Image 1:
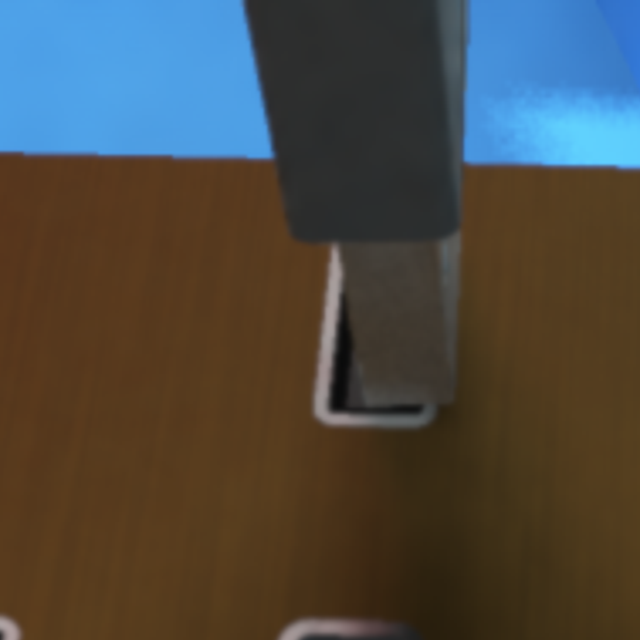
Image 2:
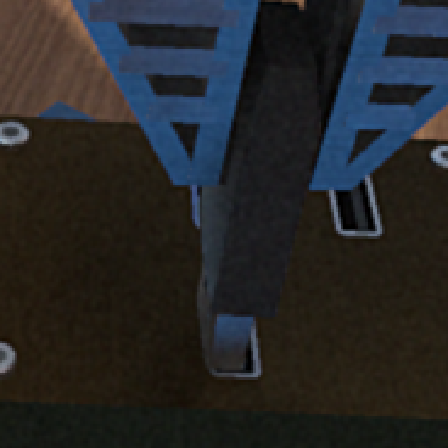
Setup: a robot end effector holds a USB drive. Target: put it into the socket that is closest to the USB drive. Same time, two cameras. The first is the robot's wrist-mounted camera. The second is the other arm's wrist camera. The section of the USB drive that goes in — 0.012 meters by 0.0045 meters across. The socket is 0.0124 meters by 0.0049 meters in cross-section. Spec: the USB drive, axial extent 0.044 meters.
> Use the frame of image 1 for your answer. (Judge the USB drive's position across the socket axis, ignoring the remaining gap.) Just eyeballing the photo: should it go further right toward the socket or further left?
It should go further left.
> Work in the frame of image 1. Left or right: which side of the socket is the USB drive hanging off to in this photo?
right
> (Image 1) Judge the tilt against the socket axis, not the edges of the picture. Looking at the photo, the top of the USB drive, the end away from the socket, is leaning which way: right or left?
left
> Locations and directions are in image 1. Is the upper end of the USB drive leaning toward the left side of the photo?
Yes
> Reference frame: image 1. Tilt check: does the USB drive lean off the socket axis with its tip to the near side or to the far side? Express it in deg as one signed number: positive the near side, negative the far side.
1
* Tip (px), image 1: (413, 320)
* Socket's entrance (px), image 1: (383, 325)
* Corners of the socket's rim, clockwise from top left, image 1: (346, 237), (439, 239), (423, 417), (325, 415)
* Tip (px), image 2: (218, 333)
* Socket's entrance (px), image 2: (231, 335)
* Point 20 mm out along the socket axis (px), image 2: (253, 210)
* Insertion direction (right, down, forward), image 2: [-0.09, 0.78, 0.62]
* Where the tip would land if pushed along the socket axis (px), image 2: (218, 335)
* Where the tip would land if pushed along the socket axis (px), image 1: (413, 324)
